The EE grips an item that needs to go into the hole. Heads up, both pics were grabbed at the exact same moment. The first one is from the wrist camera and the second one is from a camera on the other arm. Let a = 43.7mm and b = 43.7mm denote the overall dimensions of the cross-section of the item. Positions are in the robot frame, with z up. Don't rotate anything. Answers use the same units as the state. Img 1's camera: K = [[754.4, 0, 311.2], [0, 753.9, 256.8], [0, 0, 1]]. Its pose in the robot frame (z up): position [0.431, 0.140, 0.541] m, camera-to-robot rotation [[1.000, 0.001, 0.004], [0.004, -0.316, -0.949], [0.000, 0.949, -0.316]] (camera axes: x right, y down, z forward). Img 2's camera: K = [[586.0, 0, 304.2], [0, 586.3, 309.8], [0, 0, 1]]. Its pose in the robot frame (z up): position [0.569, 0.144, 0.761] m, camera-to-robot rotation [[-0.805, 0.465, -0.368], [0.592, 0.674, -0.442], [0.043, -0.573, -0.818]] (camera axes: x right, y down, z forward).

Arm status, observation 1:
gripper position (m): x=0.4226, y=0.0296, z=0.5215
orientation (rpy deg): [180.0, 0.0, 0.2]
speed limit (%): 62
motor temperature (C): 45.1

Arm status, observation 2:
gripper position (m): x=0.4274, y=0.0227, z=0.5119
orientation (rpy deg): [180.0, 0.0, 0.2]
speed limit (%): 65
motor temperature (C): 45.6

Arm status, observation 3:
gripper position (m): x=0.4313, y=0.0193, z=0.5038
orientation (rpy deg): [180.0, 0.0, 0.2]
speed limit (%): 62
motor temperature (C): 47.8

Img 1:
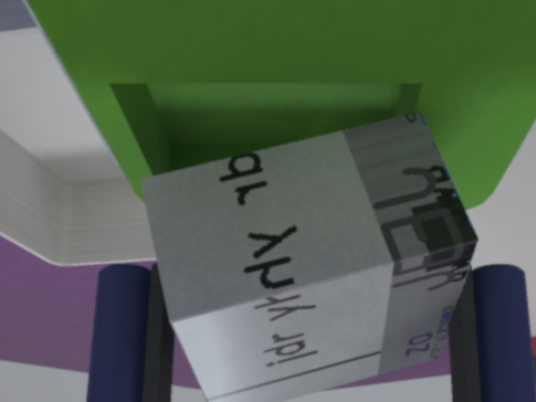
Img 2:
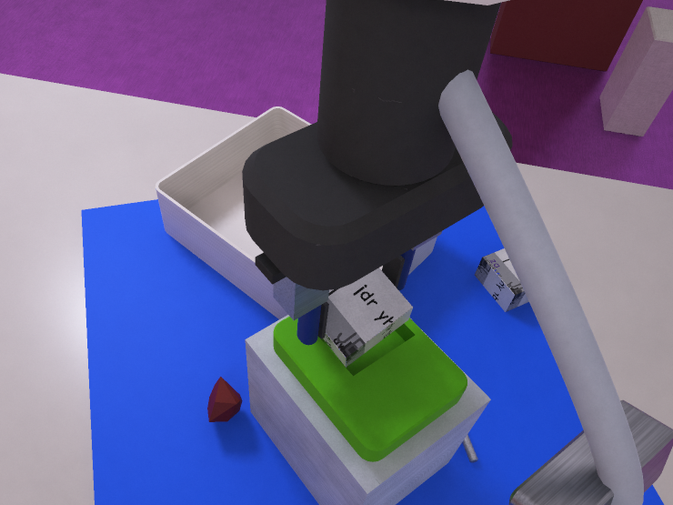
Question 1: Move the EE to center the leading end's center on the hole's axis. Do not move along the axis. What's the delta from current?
x=-0.0030, y=0.0038, z=0.0000
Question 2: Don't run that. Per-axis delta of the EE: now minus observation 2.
x=0.0039, y=-0.0034, z=-0.0081
